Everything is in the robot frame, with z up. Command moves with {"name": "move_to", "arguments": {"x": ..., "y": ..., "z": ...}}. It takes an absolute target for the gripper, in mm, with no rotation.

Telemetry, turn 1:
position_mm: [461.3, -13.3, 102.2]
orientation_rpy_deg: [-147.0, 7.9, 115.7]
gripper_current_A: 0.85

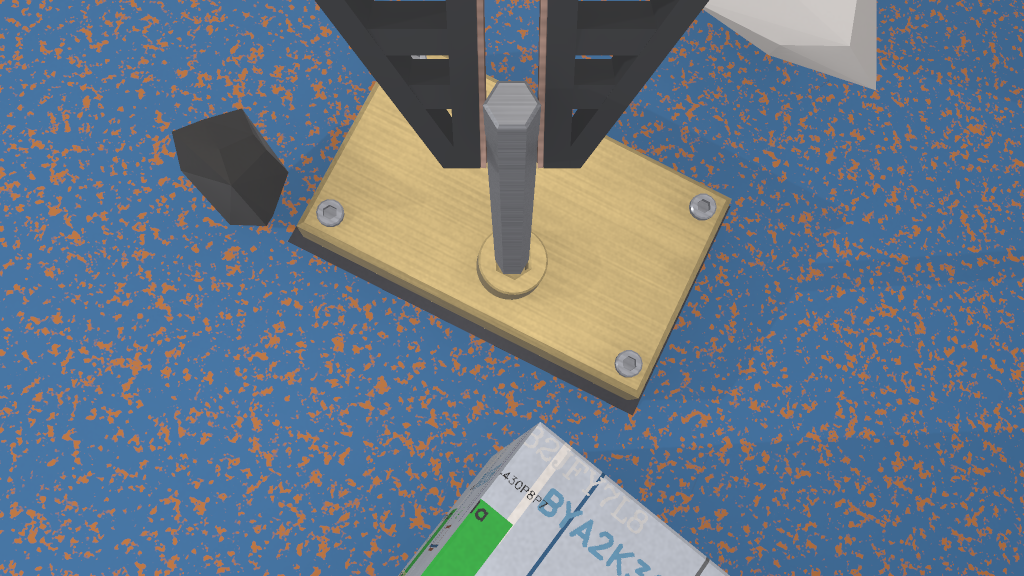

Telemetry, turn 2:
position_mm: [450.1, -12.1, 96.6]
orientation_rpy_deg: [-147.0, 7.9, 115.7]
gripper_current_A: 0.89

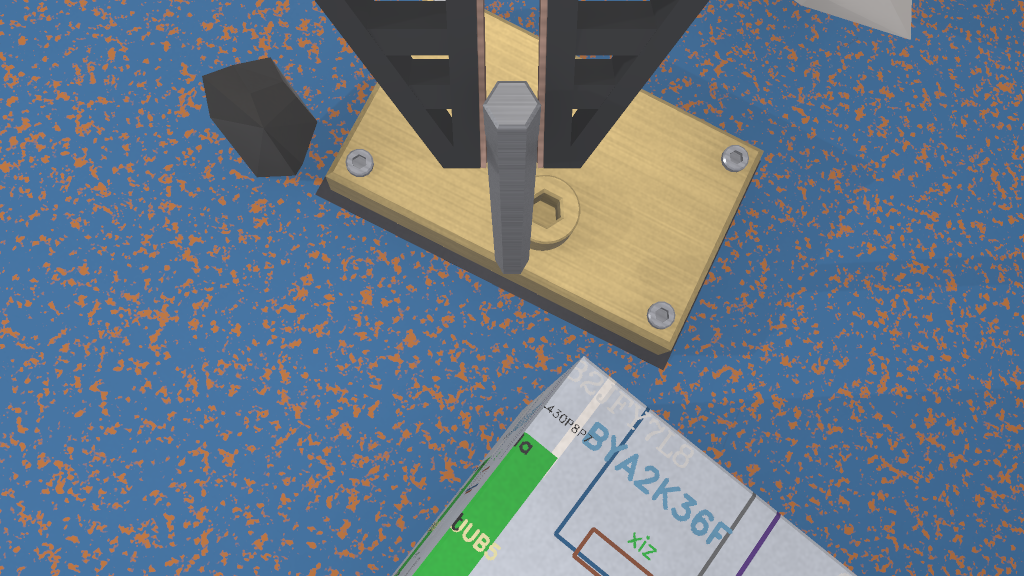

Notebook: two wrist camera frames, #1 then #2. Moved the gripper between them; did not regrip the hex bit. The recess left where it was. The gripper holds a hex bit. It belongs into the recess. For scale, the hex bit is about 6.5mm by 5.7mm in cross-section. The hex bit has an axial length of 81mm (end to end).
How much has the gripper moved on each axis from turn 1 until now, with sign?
[-11.2, 1.2, -5.6]
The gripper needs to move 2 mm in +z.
{"name": "move_to", "arguments": {"x": 450.1, "y": -12.1, "z": 98.6}}
